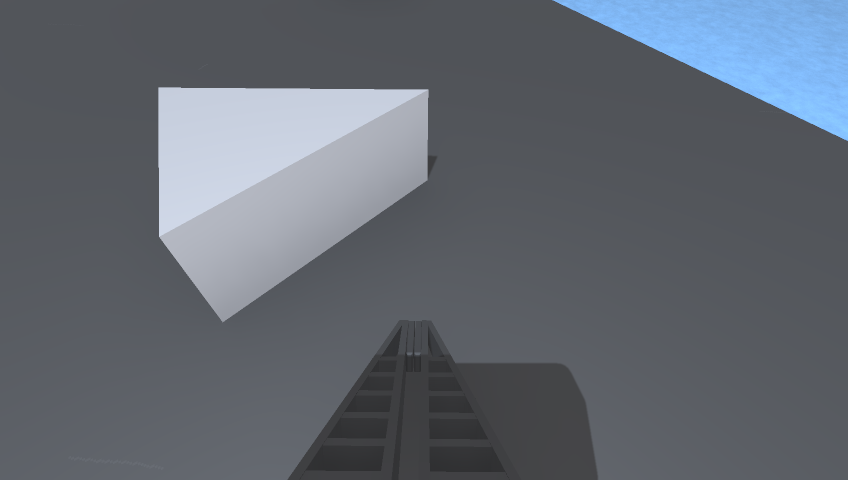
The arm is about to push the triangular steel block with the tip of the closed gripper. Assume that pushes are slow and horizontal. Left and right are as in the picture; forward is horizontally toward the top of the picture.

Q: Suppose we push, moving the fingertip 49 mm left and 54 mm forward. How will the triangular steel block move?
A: It slides along with almost no turn.

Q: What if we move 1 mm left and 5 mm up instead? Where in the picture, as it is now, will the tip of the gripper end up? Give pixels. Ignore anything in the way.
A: (411, 319)

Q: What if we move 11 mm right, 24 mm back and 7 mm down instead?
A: (453, 417)

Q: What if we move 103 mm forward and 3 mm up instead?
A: (418, 122)

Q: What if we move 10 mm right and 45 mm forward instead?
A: (442, 219)

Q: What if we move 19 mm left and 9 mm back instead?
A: (347, 355)
